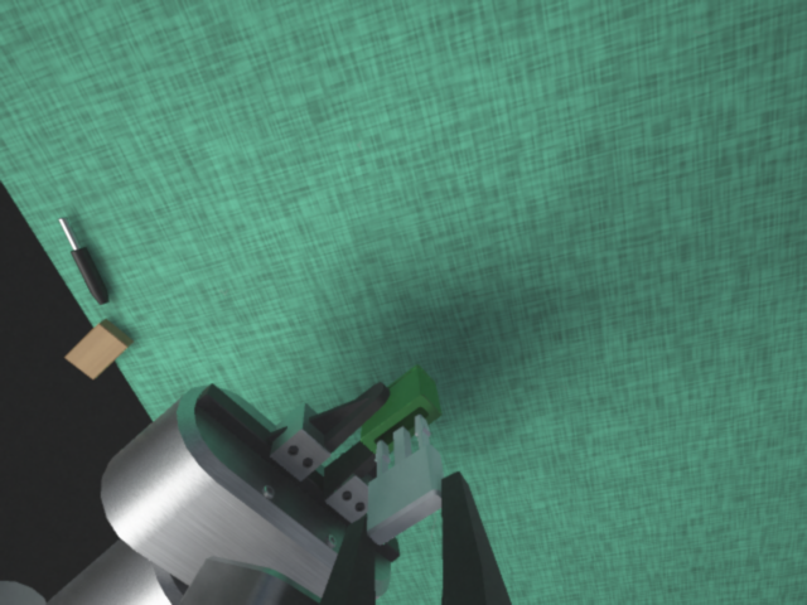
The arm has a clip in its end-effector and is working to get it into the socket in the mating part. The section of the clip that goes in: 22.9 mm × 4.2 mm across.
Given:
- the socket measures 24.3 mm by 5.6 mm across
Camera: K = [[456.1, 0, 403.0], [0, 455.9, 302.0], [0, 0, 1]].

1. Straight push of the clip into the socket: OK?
Yes. It's lined up and straight, so push it straight in.
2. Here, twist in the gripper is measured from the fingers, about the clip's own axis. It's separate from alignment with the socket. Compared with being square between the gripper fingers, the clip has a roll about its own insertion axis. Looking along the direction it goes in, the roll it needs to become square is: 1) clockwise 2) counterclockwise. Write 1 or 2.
1
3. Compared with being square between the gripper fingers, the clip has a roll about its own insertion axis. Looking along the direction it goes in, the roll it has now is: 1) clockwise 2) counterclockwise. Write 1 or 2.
2
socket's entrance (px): (400, 428)
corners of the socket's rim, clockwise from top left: (372, 440), (420, 405), (430, 414), (381, 449)
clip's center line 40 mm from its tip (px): (407, 517)
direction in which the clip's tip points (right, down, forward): [-0.04, -0.37, 0.93]
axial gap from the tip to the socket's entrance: 2.6 mm
